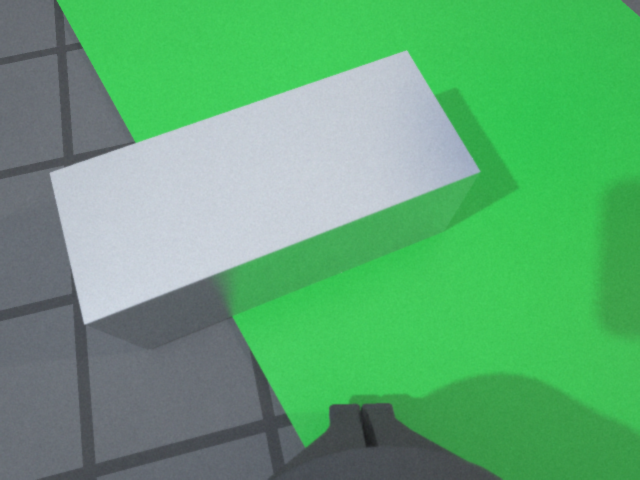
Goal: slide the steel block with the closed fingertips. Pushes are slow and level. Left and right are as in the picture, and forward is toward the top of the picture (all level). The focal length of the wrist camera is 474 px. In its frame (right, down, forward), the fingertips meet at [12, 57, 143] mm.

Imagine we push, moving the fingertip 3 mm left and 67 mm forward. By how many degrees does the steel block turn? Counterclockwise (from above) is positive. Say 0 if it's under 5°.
22
